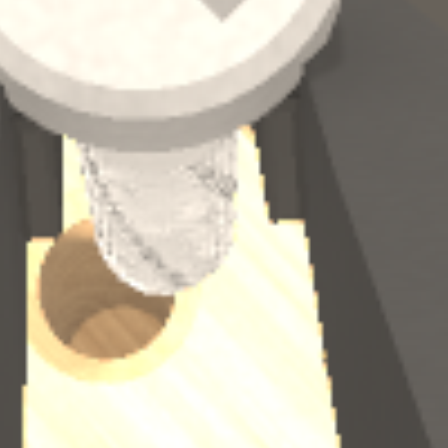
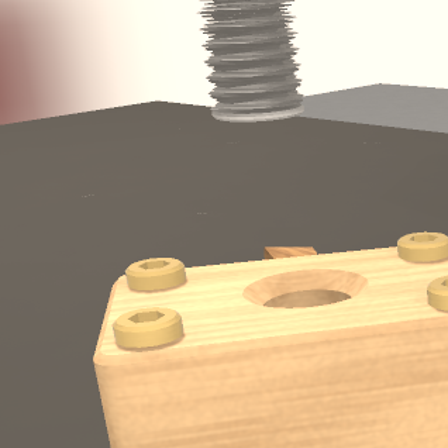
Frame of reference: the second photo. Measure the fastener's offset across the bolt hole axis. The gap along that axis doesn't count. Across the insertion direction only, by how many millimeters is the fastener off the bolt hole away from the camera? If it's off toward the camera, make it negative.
-3.8 mm
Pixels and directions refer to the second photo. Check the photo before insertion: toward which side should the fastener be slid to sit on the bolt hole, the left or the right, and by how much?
The right, 3.0 mm
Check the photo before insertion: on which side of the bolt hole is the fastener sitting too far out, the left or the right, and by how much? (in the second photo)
The left, 3.0 mm
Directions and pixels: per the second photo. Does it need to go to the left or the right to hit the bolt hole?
right
